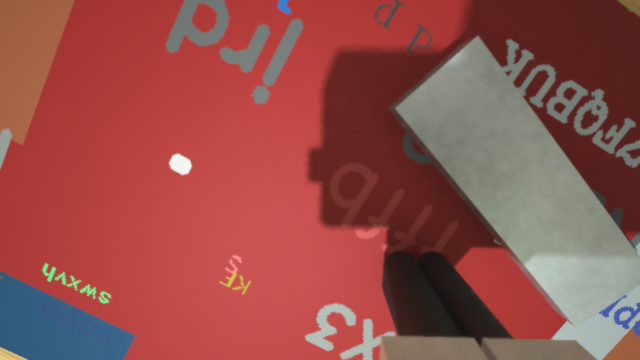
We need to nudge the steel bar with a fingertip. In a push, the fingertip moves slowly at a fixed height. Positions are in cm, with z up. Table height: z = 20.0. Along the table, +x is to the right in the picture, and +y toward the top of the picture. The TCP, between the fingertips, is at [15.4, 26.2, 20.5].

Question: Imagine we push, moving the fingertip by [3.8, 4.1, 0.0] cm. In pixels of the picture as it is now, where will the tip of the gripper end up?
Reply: [515, 182]

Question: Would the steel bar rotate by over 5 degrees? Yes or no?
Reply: Yes

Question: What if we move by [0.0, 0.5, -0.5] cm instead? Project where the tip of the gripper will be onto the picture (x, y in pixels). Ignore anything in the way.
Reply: [411, 258]

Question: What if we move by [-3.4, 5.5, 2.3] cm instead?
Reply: [339, 156]
